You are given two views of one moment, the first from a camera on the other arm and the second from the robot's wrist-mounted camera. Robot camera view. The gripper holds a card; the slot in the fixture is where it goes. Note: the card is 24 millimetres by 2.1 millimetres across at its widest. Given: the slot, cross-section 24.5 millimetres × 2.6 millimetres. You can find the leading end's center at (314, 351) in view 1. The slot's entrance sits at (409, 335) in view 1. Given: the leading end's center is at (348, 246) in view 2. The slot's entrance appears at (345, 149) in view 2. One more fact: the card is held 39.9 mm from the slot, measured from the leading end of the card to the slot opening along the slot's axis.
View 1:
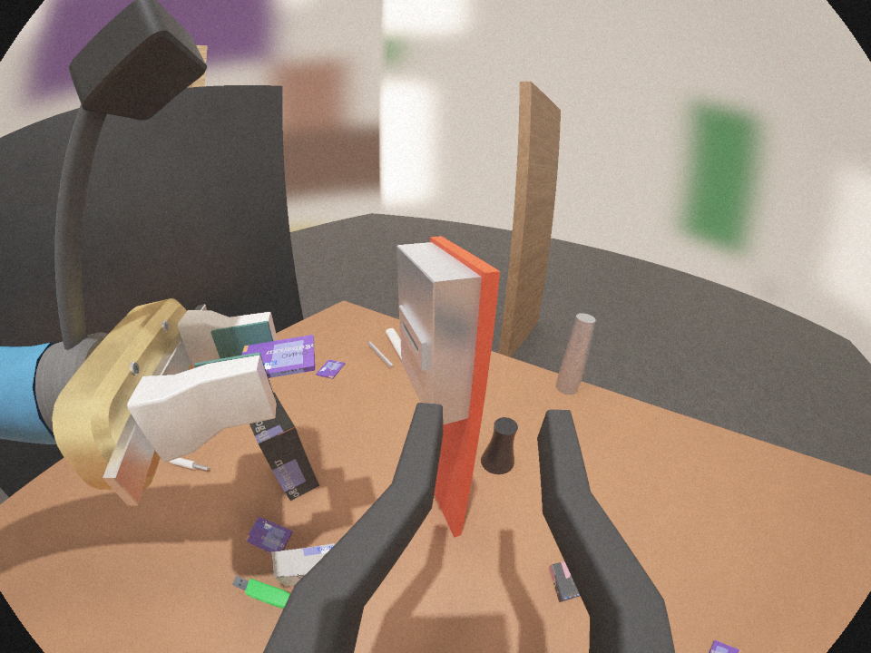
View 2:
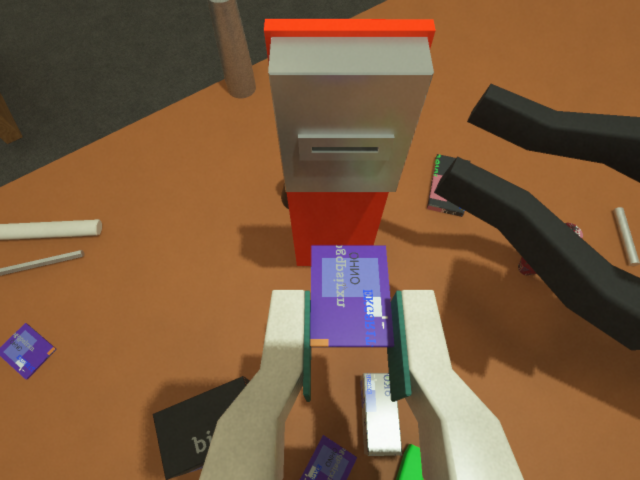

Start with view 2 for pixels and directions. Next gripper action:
It's lined up and straight, so push it straight in.
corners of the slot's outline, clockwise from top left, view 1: (401, 319), (417, 347), (418, 353), (402, 325)
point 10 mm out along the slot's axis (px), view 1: (386, 339)
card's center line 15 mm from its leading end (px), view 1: (278, 357)
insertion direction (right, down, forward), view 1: [0.94, -0.15, 0.30]
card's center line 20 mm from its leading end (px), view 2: (350, 306)
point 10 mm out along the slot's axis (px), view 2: (345, 171)
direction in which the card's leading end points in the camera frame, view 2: [0.00, -0.90, 0.45]
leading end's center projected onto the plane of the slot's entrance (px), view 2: (345, 149)
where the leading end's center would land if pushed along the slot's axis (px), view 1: (409, 335)
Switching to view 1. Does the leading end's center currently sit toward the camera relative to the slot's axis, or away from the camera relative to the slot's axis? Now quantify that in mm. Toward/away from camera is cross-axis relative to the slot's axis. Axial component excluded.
0.1 mm away
